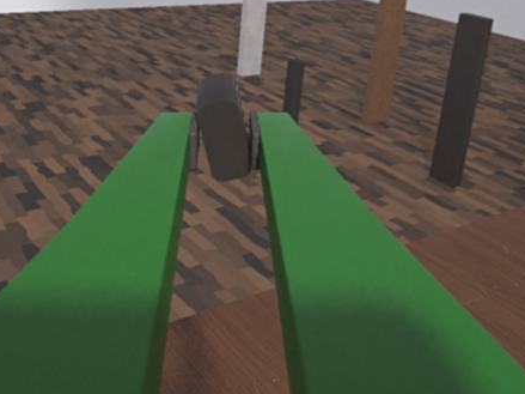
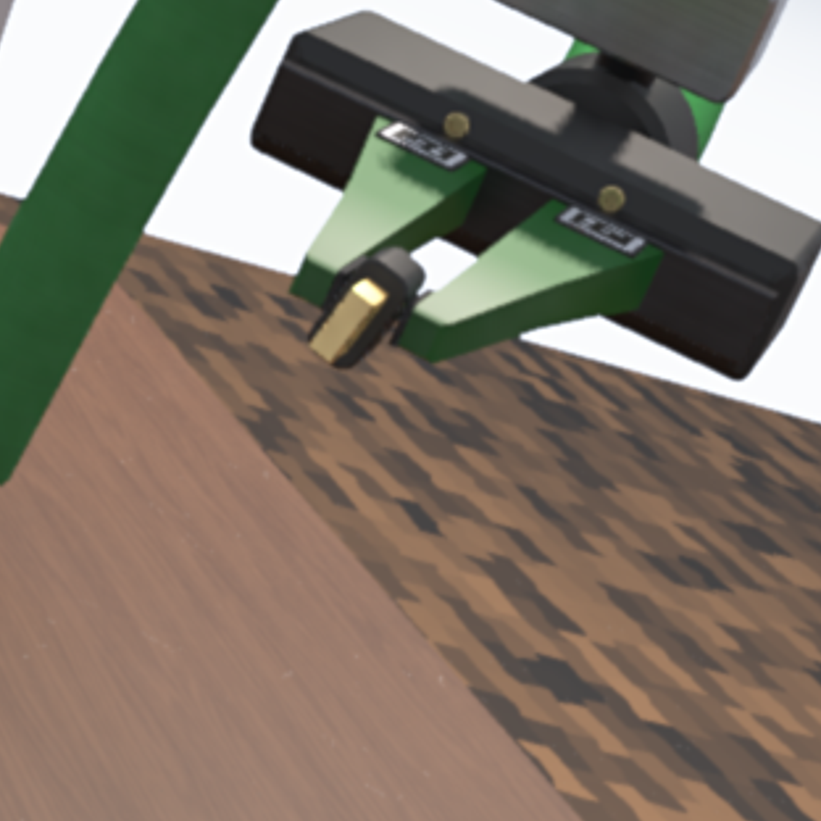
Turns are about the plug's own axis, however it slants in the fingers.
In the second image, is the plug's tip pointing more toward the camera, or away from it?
toward

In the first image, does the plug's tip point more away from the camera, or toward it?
away

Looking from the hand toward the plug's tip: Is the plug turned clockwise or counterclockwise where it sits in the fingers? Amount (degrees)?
12.8° counterclockwise
